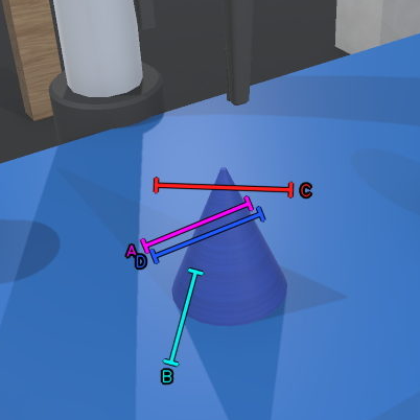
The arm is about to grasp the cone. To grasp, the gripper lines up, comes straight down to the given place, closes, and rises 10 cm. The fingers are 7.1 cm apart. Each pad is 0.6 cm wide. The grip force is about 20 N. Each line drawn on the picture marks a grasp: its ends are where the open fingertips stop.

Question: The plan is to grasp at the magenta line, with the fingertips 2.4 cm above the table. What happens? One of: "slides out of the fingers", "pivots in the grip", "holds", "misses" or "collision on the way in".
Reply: misses
